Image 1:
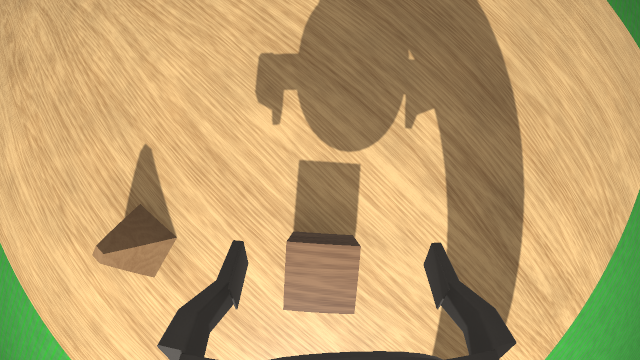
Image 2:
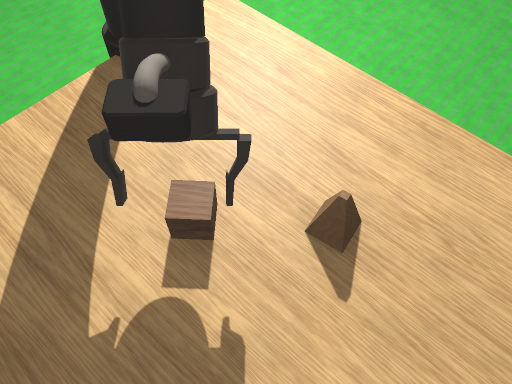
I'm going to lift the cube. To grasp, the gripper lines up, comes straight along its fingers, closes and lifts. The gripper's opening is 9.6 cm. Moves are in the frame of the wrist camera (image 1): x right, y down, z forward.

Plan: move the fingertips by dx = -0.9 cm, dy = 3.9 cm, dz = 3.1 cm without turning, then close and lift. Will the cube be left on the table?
No

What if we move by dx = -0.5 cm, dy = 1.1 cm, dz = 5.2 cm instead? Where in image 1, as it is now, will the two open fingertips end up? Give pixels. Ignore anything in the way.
[257, 249] and [393, 251]

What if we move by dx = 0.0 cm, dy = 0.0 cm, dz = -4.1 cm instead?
[220, 277] and [461, 278]
